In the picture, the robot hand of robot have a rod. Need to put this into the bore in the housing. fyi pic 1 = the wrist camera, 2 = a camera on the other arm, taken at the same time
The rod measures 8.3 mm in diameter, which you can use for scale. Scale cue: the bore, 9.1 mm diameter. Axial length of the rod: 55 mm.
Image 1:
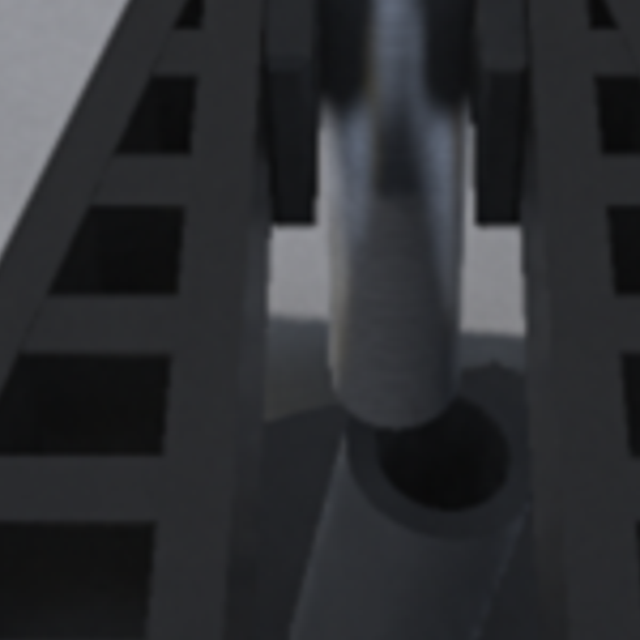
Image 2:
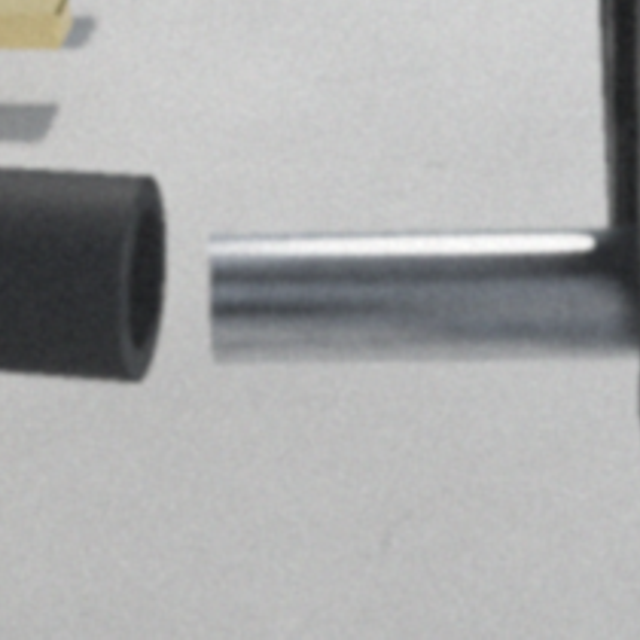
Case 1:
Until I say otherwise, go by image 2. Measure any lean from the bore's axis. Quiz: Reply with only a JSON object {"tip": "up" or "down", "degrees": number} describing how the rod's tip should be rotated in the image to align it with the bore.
{"tip": "up", "degrees": 5}
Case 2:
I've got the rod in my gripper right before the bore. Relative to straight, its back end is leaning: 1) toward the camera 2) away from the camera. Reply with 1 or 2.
2
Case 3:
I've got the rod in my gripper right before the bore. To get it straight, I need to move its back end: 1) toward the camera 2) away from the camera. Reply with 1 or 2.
1
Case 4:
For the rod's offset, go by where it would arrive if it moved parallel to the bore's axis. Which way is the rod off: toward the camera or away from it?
Away from the camera, 4.9 mm.
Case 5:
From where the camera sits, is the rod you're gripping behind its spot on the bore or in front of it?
Behind
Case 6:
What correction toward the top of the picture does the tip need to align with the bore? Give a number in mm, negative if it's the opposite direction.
1.0
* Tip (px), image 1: (395, 373)
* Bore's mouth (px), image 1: (443, 450)
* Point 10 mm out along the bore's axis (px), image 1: (472, 363)
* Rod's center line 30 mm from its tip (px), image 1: (395, 59)
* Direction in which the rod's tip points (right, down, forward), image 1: [0.00, 0.70, 0.71]
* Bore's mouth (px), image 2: (144, 278)
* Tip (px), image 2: (212, 298)
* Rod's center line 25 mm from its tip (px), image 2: (609, 293)
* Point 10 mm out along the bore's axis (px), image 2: (303, 289)
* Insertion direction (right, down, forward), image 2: [-0.97, -0.03, 0.25]
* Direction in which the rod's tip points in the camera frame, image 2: [-1.00, 0.03, 0.09]
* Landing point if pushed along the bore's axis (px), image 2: (160, 295)
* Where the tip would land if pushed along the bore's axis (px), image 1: (387, 402)
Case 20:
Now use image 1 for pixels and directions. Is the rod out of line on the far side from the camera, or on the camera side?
On the far side from the camera, 2.2 mm.
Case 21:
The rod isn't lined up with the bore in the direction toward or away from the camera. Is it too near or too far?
Too far
